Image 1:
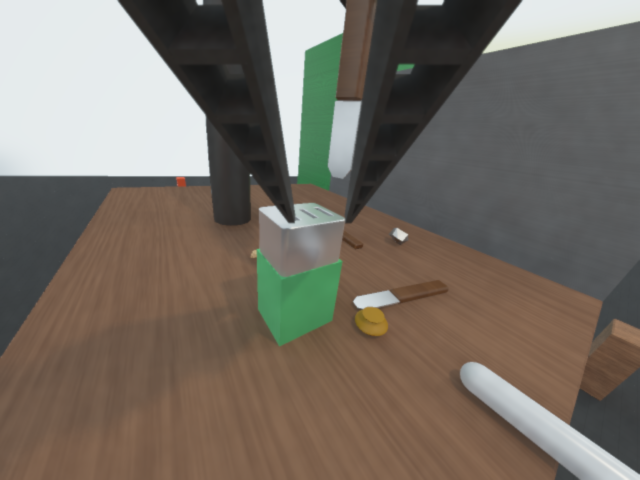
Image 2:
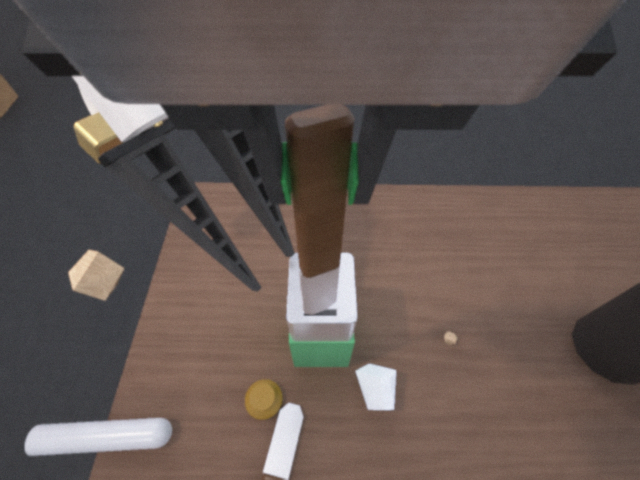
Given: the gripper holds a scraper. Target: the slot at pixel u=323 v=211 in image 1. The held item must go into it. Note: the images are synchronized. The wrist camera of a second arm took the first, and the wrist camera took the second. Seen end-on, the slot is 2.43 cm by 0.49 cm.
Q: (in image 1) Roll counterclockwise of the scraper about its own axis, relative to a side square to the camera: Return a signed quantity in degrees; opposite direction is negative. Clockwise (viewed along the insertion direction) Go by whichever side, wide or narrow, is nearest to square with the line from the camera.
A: -27
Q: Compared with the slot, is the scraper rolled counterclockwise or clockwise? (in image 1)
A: counterclockwise
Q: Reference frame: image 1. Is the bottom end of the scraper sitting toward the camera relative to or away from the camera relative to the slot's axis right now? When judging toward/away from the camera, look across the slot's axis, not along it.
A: away
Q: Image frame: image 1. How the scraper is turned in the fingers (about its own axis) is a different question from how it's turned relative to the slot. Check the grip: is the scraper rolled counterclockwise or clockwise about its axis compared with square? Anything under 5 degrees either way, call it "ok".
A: counterclockwise
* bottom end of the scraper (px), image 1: (337, 177)
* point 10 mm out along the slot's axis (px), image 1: (324, 200)
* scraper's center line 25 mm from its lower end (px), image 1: (342, 146)
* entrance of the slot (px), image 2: (320, 312)
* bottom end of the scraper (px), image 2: (319, 310)
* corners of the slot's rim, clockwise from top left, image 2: (303, 309), (336, 309), (336, 315), (303, 315)
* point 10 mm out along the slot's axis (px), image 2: (320, 306)
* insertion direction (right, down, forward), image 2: [0.00, 0.55, 0.84]
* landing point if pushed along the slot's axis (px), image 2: (319, 327)
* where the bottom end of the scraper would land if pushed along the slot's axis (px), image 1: (333, 210)
